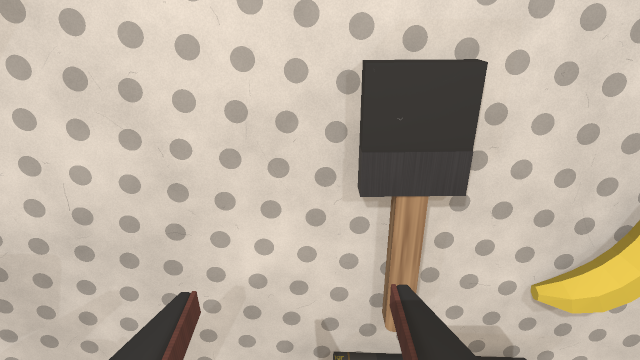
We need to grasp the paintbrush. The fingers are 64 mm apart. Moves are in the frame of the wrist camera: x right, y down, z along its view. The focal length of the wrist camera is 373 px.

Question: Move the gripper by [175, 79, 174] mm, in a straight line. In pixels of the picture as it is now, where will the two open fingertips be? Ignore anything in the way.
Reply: [488, 329] and [568, 326]

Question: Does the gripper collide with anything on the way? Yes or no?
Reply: Yes

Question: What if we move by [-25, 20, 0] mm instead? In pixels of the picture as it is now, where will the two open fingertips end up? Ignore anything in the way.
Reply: [124, 359] and [315, 353]

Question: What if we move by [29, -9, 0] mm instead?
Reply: [285, 273] and [476, 266]

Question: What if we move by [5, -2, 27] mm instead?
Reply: [233, 274] and [389, 269]

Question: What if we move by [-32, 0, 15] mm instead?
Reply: [126, 287] and [297, 281]

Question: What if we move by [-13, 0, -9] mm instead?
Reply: [147, 310] and [353, 303]

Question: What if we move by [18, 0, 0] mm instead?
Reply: [251, 301] and [442, 294]

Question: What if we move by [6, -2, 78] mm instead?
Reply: [256, 250] and [373, 246]

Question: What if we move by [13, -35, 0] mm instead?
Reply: [237, 196] and [428, 190]
